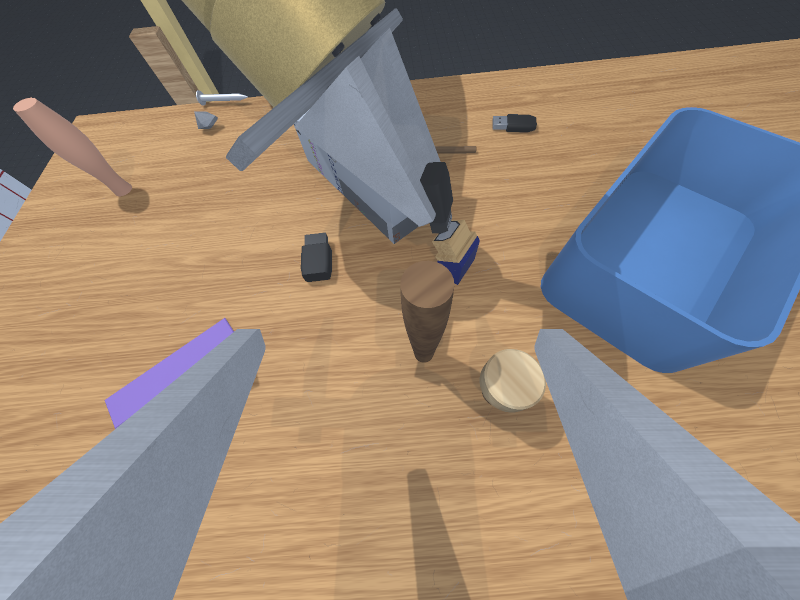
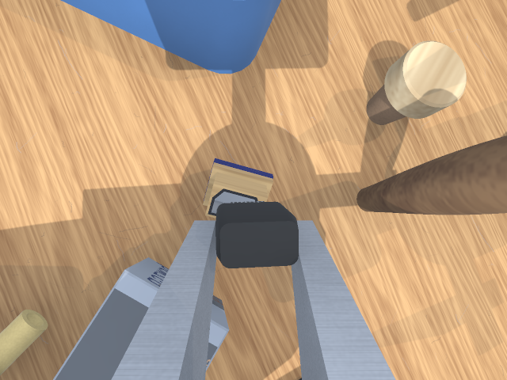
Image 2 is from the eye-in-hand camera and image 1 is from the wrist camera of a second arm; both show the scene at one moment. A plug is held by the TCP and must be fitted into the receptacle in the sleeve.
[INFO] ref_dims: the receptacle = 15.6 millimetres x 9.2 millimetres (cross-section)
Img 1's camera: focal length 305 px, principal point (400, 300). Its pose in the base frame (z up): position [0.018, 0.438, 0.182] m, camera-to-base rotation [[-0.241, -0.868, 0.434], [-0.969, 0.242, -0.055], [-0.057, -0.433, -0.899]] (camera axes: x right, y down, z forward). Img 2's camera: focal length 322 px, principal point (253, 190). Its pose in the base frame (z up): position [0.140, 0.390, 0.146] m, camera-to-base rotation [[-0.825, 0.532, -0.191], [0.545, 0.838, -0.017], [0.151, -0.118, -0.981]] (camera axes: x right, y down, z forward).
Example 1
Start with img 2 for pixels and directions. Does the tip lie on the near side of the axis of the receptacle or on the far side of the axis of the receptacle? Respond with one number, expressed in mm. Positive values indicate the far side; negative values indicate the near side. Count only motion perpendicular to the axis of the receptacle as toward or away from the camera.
-1.8
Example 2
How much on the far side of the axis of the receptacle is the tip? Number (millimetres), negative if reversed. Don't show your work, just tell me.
-1.8
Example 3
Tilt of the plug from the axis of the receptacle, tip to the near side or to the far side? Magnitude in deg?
18 deg to the far side
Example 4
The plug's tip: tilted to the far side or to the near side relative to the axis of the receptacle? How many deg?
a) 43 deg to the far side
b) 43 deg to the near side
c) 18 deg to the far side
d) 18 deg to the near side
c
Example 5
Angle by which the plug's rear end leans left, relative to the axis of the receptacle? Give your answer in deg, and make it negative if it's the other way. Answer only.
-4
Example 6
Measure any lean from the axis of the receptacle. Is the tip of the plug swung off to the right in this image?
No.
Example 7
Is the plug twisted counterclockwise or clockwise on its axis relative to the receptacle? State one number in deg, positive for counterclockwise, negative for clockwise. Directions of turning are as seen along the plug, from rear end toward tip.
17
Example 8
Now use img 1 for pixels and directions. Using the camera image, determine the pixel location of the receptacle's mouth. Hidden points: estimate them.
(448, 230)
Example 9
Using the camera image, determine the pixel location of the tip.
(442, 224)
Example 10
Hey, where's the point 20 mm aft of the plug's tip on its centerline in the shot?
(437, 196)
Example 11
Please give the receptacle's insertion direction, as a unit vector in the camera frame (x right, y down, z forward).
[0.49, 0.62, 0.61]
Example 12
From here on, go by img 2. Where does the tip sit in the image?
(247, 214)
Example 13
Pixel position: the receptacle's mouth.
(236, 206)
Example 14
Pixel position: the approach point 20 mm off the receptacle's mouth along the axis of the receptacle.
(232, 237)
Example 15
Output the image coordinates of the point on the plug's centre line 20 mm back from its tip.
(253, 229)
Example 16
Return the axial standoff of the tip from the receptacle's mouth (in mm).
8.4
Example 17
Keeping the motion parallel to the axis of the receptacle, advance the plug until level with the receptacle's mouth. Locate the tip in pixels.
(248, 203)
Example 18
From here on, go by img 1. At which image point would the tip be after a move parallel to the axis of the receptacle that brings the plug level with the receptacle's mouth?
(448, 235)
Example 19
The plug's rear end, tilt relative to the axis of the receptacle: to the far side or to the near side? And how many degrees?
14 deg to the near side
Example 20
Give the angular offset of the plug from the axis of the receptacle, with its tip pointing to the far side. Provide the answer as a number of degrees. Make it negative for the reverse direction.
14
